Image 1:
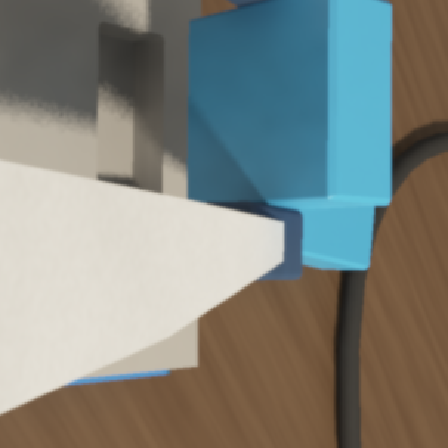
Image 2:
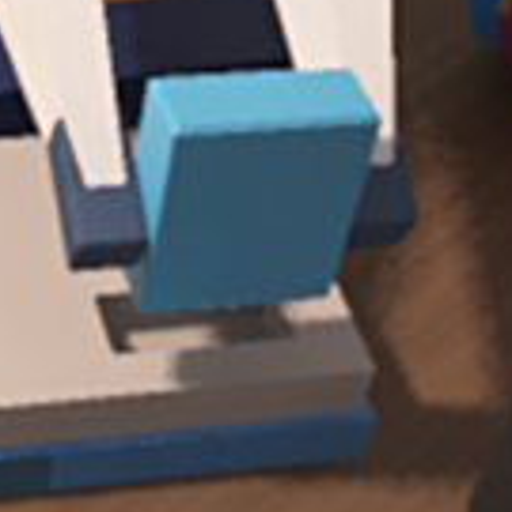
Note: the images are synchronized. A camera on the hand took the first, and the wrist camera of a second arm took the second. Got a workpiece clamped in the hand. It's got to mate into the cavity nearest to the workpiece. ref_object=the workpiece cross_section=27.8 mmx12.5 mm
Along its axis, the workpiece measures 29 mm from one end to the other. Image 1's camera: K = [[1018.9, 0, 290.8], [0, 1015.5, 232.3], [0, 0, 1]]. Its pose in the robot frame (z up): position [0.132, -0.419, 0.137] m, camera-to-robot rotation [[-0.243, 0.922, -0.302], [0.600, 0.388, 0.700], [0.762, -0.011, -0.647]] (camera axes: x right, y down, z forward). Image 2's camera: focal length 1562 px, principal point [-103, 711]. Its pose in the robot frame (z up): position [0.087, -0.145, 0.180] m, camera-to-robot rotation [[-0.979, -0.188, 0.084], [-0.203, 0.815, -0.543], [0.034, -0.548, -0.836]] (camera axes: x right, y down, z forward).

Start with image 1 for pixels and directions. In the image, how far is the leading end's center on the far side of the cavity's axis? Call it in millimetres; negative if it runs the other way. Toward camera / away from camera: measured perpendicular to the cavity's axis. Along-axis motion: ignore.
6.1
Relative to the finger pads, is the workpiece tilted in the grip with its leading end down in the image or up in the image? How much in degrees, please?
Down, 0.5°
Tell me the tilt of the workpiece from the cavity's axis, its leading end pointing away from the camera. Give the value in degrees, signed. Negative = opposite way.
3.8
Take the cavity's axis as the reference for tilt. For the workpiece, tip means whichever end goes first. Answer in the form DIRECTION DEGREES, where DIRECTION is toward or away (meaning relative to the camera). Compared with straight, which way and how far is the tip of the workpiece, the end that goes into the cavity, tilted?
away 3.8
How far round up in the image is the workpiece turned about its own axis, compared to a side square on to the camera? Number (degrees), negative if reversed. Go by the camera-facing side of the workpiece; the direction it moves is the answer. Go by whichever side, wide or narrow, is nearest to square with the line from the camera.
12.8
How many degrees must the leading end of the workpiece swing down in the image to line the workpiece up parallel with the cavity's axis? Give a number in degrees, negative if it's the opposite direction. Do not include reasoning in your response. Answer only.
-1.3
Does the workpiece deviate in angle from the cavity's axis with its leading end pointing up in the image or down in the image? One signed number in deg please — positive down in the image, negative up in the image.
1.3
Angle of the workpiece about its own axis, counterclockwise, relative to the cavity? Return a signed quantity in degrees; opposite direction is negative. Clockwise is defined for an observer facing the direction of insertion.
-0.4
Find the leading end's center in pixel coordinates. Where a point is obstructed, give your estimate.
[216, 118]
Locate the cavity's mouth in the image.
[131, 120]
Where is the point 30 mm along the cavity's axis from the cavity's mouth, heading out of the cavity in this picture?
[279, 102]
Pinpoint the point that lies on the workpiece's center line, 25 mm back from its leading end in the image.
[341, 100]
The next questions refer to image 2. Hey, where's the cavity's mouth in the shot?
[193, 316]
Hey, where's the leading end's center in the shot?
[221, 282]
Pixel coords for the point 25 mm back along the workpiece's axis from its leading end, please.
[259, 124]
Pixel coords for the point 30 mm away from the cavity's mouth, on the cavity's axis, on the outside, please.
[236, 148]
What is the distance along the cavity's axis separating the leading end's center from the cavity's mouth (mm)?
12.1 mm
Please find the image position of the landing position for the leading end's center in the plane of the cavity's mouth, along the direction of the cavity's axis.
[204, 345]
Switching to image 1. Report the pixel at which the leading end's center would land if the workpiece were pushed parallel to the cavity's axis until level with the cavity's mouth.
[161, 125]
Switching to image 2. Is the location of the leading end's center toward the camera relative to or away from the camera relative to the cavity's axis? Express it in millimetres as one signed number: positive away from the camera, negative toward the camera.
-5.6
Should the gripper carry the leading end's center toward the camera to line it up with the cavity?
No
